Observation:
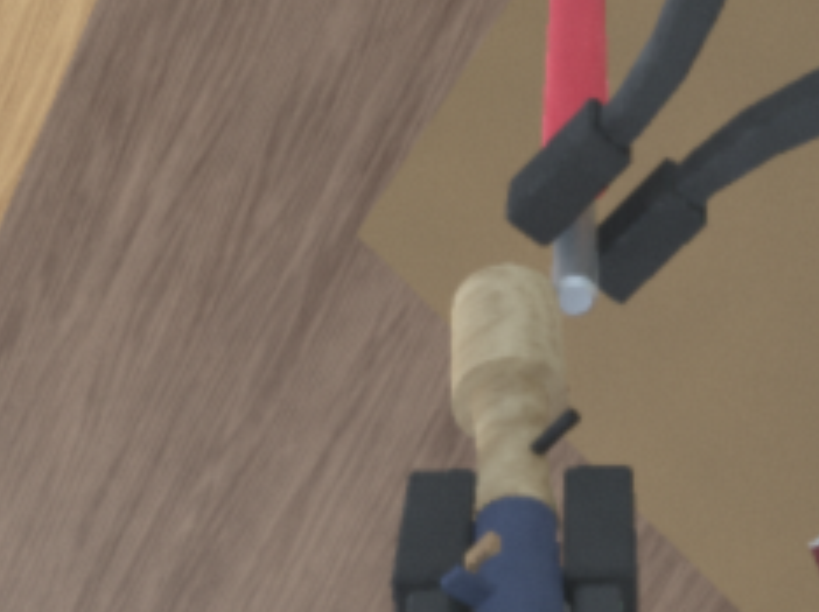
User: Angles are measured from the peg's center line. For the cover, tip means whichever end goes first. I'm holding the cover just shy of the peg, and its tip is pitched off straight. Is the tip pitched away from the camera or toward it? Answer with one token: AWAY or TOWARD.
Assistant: TOWARD
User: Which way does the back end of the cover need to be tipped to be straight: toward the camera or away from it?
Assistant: The back end needs to be tipped toward the camera.
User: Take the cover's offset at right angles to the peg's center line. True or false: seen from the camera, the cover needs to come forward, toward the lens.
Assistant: True
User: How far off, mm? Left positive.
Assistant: 7.4 mm
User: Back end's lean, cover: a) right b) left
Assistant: a
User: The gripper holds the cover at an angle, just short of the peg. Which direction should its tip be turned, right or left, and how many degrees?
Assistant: Right, 4 degrees
